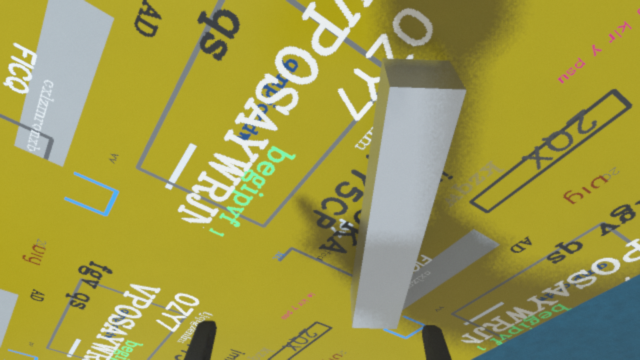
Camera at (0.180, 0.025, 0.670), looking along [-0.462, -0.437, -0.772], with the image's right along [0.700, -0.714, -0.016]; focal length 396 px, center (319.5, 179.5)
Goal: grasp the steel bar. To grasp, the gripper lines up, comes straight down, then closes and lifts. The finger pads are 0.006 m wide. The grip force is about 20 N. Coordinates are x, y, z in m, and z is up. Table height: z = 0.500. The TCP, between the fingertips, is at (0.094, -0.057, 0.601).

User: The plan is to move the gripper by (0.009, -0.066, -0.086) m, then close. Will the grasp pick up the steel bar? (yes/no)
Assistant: yes
